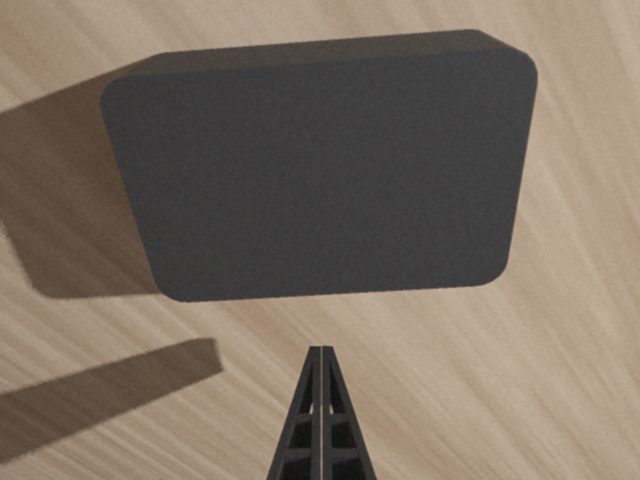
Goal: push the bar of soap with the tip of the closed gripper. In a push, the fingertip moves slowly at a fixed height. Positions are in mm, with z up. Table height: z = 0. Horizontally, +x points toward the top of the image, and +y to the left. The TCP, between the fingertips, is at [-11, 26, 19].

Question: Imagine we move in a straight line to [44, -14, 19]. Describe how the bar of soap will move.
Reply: It slides, and turns counterclockwise by about 30° (seen from above).
